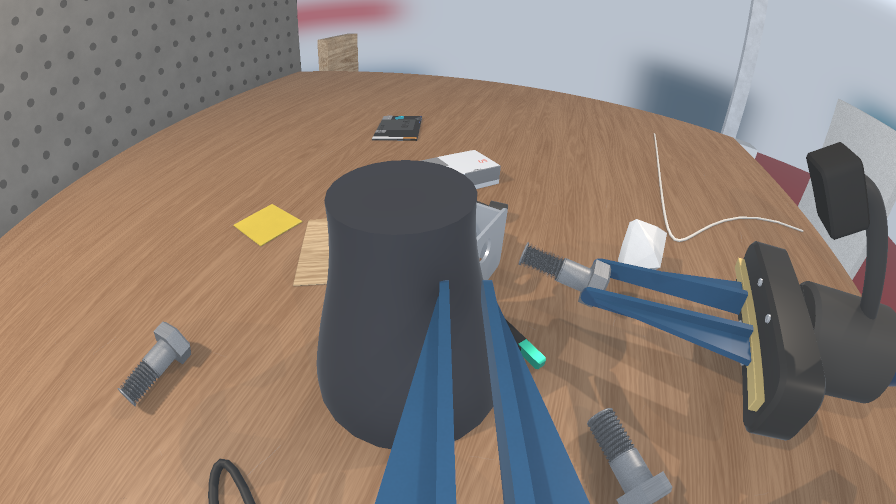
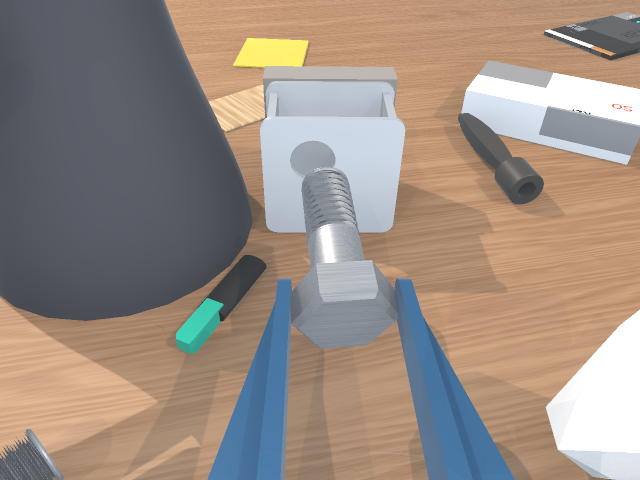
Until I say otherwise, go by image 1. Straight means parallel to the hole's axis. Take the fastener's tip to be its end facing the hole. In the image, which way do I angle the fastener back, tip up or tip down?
Tip down

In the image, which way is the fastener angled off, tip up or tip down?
Tip up

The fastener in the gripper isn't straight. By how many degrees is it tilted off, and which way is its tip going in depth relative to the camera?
9°, tip toward the camera

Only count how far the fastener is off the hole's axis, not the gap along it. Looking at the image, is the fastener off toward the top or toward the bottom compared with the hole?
It's off toward the top of the image.
